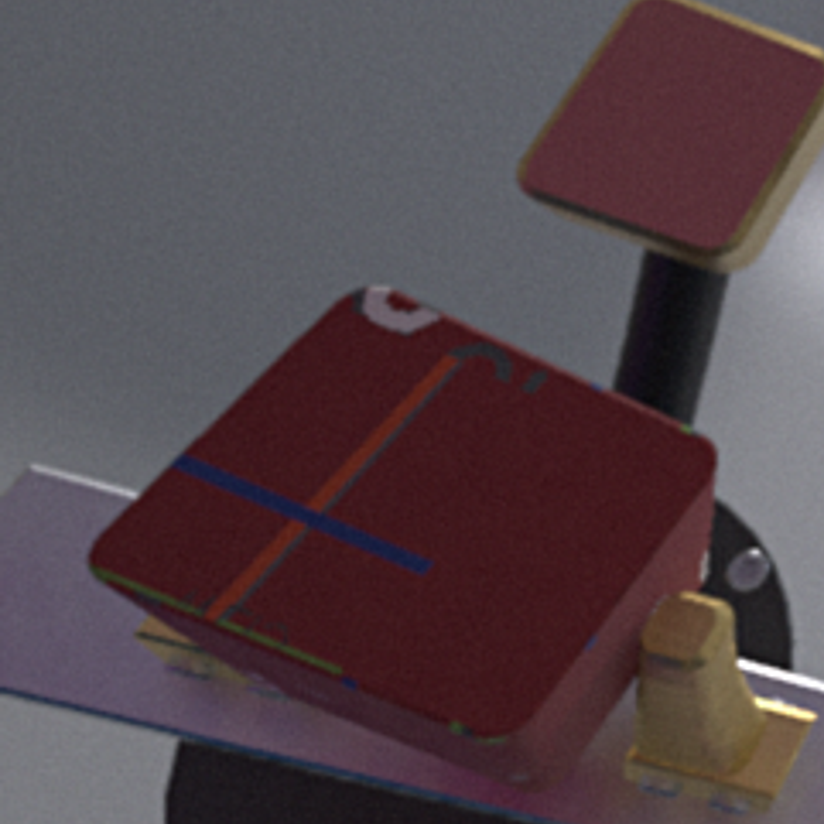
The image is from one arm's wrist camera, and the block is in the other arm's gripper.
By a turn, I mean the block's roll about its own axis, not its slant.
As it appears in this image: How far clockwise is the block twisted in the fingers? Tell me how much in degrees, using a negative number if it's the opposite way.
7

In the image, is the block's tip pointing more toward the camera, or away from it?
toward

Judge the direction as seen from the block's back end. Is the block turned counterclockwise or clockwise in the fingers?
counterclockwise
